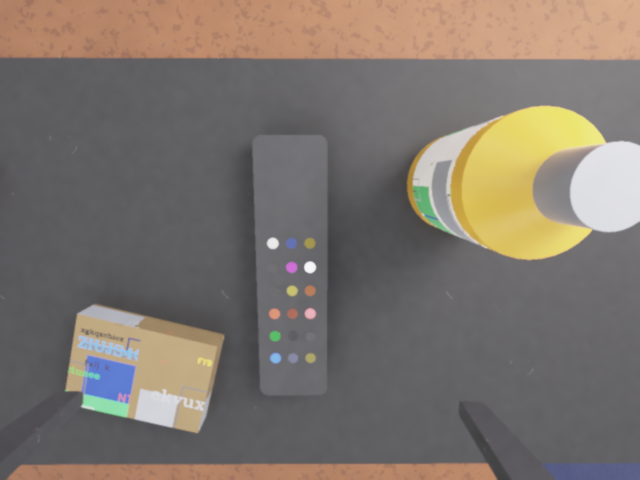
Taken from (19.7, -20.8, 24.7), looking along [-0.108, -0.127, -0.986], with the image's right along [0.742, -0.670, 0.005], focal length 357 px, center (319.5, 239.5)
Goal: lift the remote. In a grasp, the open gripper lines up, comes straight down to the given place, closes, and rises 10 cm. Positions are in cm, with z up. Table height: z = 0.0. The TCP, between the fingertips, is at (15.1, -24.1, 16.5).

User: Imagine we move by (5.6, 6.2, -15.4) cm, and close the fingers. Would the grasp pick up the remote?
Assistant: No
